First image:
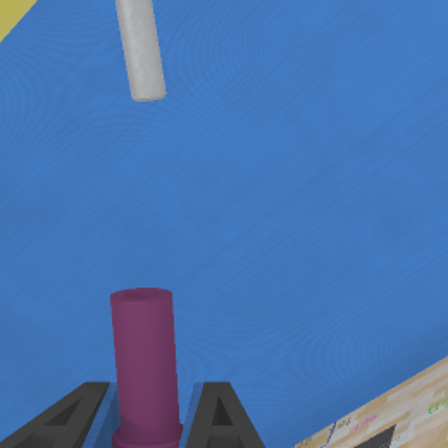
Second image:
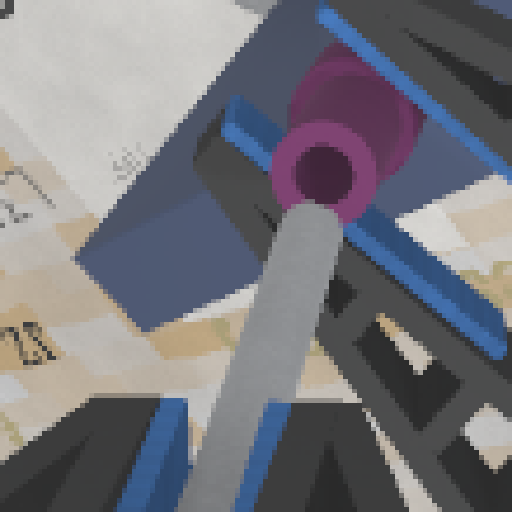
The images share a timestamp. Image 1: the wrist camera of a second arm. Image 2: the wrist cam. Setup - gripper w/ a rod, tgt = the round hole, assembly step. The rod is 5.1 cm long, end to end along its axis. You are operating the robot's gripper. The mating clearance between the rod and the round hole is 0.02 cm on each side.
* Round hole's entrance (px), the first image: (141, 294)
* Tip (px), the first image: (149, 99)
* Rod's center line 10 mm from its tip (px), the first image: (136, 19)
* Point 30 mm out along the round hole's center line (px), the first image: (126, 77)
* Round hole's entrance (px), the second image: (323, 175)
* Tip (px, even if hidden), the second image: (311, 230)
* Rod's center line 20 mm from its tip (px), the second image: (276, 337)
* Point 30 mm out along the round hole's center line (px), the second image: (274, 264)
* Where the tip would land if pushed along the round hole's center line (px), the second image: (352, 152)
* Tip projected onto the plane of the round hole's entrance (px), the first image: (161, 295)
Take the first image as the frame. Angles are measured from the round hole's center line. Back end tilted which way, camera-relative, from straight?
Toward the camera.
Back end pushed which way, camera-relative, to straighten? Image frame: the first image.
Away from the camera.
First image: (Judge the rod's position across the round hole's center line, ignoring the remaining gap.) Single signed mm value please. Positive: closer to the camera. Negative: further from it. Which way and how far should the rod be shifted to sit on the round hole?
-1.1
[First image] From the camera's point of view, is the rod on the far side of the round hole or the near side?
The near side
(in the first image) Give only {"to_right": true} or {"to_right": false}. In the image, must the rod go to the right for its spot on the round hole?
{"to_right": false}
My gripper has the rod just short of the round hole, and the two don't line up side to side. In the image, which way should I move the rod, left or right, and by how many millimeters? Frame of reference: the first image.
Left, 2.9 mm
